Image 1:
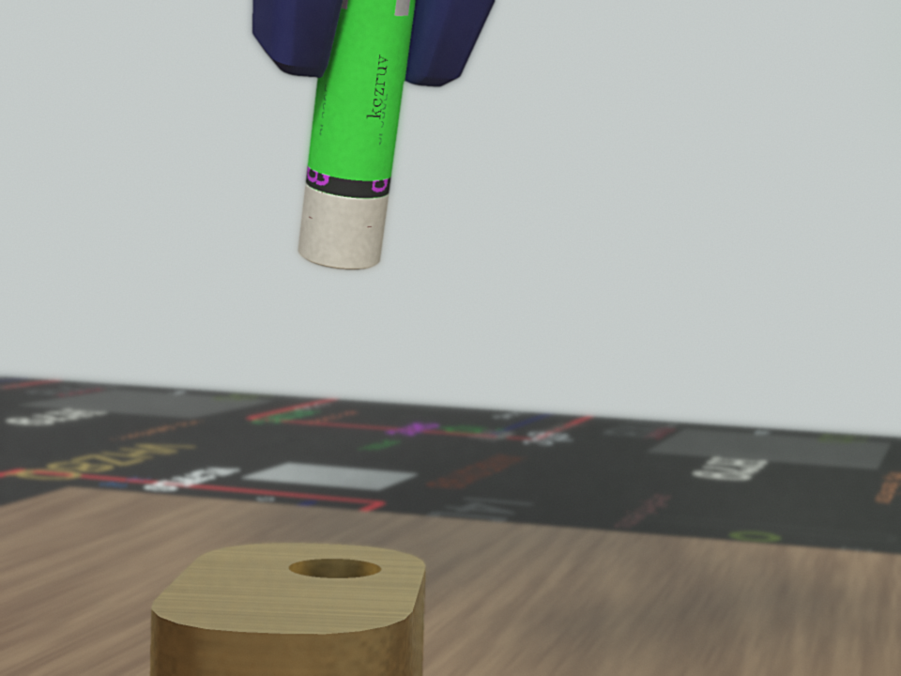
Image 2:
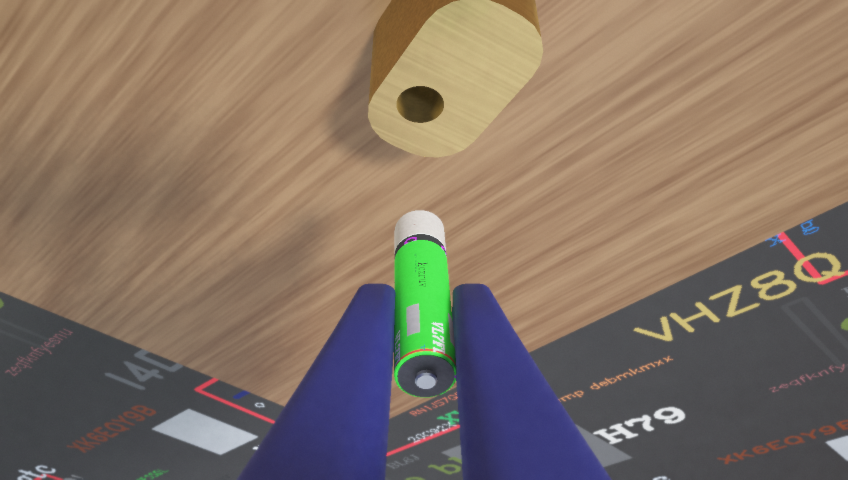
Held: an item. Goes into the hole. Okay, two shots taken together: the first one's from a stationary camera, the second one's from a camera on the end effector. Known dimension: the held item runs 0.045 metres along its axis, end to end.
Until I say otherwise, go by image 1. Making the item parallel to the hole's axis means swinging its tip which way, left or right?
Right

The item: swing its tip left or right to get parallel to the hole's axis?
Right

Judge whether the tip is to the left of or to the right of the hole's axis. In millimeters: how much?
Left, 0.5 mm

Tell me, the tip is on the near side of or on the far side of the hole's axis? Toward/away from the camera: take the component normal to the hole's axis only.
Far side

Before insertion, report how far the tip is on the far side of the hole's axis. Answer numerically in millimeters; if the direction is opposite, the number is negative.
1.3

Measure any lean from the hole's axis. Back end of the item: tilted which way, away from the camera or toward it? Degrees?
Toward the camera, 16°

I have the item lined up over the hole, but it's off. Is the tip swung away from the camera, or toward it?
Away from the camera.
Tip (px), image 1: [338, 258]
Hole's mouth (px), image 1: [335, 568]
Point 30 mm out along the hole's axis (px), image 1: [341, 329]
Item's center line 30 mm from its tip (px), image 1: [368, 17]
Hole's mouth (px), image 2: [420, 104]
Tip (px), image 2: [419, 230]
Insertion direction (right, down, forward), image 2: [0.00, -0.77, 0.64]
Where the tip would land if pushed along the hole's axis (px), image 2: [419, 109]
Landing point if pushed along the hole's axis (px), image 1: [330, 565]
